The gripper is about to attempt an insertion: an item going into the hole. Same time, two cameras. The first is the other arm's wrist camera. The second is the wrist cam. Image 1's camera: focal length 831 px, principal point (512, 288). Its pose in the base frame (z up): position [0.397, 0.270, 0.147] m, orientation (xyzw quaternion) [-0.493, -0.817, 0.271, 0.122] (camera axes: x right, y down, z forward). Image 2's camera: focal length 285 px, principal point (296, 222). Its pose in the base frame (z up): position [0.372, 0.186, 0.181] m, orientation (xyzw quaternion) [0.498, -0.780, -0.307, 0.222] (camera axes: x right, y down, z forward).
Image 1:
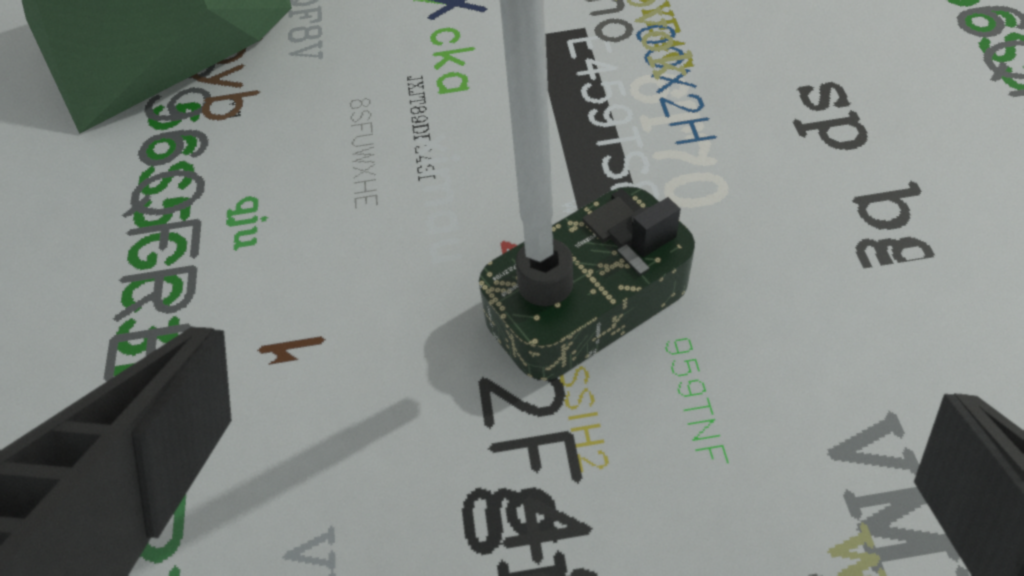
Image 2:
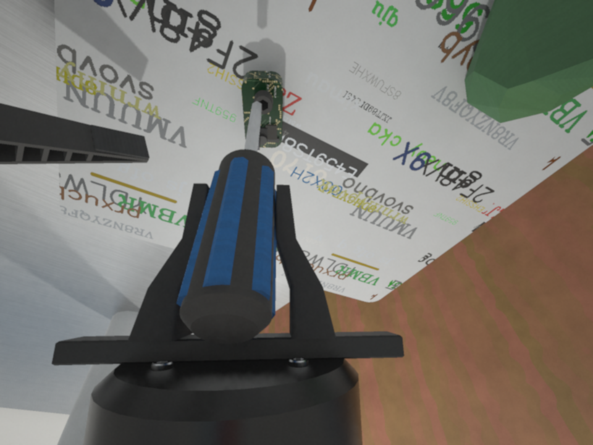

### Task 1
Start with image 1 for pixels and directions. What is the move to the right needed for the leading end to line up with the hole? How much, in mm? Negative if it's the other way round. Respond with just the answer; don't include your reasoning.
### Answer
0.8

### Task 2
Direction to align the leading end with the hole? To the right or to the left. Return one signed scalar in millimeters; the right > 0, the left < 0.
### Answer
0.8

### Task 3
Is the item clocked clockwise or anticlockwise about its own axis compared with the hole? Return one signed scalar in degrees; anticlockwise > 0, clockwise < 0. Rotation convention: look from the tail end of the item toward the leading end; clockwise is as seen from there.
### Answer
0

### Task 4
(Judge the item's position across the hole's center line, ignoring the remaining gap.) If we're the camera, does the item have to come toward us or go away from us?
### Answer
away from us

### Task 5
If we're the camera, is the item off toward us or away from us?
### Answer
toward us
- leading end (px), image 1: (538, 250)
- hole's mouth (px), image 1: (544, 259)
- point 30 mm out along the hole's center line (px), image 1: (537, 146)
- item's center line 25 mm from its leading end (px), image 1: (532, 151)
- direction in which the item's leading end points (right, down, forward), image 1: [0.07, 0.56, 0.82]
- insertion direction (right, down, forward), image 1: [0.07, 0.56, 0.82]
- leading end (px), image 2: (257, 106)
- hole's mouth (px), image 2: (263, 105)
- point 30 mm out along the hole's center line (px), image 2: (260, 130)
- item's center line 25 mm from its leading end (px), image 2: (253, 127)
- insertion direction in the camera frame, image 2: [-0.04, -0.70, 0.71]
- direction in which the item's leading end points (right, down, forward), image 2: [-0.04, -0.70, 0.71]
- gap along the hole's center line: 7.9 mm
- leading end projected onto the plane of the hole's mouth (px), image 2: (257, 100)
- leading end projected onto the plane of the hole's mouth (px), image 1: (540, 275)

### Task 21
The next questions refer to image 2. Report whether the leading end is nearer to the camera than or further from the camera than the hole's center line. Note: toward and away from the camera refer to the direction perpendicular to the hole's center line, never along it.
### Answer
nearer
